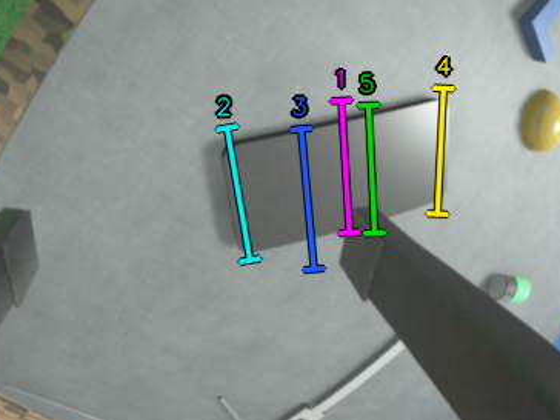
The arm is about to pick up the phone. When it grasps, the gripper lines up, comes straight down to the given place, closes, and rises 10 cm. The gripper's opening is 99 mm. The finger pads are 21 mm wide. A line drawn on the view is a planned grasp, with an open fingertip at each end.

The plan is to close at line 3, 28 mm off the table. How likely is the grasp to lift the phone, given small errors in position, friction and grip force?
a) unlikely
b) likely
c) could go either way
a
